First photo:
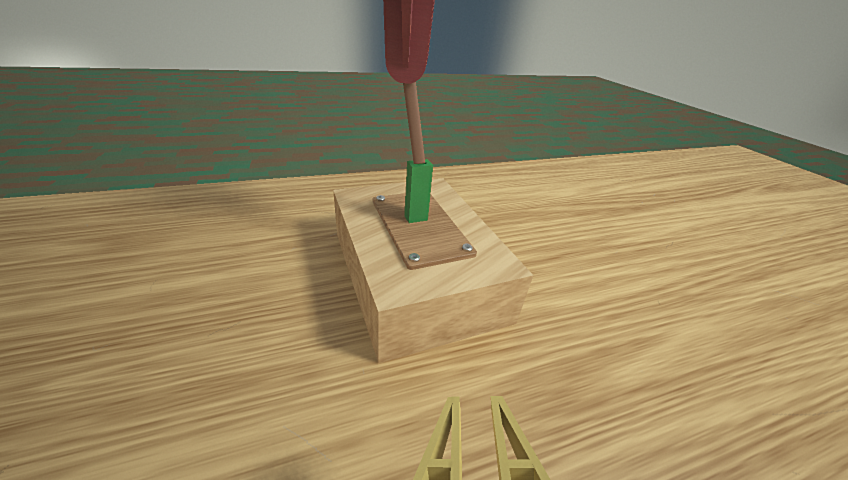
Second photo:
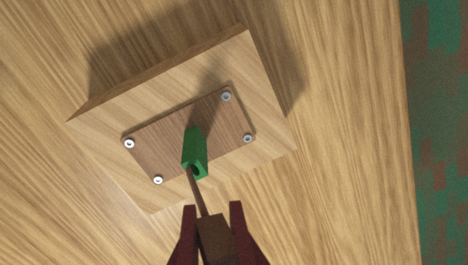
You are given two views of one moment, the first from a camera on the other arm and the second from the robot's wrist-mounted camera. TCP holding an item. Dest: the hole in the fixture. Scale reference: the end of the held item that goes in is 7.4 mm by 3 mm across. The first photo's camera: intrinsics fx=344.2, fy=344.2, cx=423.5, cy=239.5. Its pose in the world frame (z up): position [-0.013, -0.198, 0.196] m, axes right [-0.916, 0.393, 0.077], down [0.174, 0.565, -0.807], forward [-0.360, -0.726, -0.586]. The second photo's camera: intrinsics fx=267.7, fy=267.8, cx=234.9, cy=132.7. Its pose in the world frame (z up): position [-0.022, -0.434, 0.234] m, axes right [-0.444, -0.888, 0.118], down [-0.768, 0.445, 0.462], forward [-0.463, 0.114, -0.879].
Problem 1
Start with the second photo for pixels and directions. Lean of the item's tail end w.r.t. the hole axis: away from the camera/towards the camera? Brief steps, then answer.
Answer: Tip at x=188, y=171
50 mm back along its center line: x=206, y=219
If it were straight, that would be at x=183, y=244
The difference has a component of 20.5 px towards the camera
At about 1.81 px/mm, that's 20.5 / 1.81 = 11.3 mm
Its tail end leans asin(11.3 / 50) = 13° that way, so its tip points away from the camera
Final answer: Towards
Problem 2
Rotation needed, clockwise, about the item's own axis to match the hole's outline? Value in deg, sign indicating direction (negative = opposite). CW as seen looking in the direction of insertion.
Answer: -24
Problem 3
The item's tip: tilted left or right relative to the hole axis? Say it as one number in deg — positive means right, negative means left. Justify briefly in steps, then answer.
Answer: Tip at x=188, y=171
50 mm back along its center line: x=206, y=219
If it were straight, that would be at x=183, y=244
The difference has a component of 21.6 px right
At about 2.54 px/mm, that's 21.6 / 2.54 = 8.5 mm
Its tail end leans asin(8.5 / 50) = 10° that way, so its tip points left
Final answer: -10
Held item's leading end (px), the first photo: x=419, y=163
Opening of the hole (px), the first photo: x=420, y=163
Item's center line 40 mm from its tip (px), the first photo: x=410, y=95
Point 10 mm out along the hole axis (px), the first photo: x=421, y=148
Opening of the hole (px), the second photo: x=194, y=170
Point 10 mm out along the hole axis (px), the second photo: x=194, y=180
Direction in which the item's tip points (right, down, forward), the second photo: [-0.31, -0.25, 0.92]
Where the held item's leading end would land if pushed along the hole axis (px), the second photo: x=188, y=170
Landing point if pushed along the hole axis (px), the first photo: x=419, y=165
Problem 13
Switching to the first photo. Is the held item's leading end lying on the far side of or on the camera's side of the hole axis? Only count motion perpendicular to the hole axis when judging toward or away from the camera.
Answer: Camera's side
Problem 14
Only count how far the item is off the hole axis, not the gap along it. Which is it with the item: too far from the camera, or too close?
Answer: Too close to the camera, 3.5 mm.
